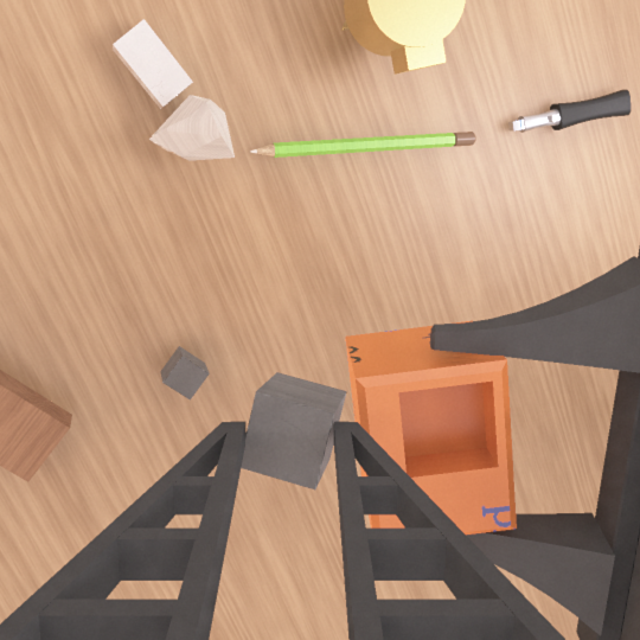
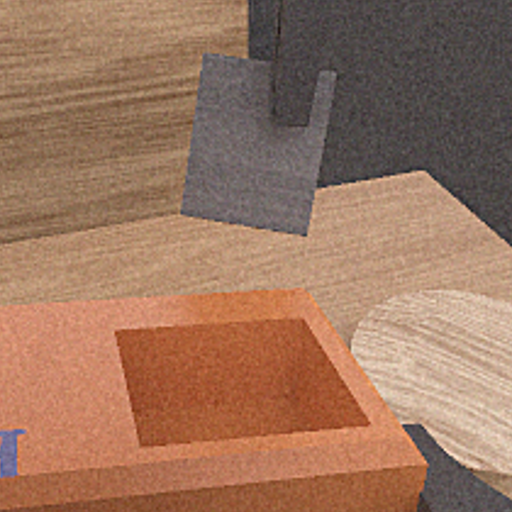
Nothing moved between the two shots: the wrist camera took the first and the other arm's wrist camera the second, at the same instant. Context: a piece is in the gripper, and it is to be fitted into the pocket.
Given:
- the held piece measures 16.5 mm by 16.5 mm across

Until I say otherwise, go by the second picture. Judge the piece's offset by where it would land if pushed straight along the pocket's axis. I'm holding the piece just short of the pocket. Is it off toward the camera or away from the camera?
It's off away from the camera.

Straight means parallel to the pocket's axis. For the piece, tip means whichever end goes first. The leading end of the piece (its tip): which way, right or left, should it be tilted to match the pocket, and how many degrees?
Right, 6°

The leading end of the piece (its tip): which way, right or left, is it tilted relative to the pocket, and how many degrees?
Left, 6°

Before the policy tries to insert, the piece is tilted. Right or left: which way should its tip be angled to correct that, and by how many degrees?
Right, 6 degrees

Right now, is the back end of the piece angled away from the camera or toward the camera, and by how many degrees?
Away from the camera, 12 degrees

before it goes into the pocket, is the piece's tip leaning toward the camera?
yes

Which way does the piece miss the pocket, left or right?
right
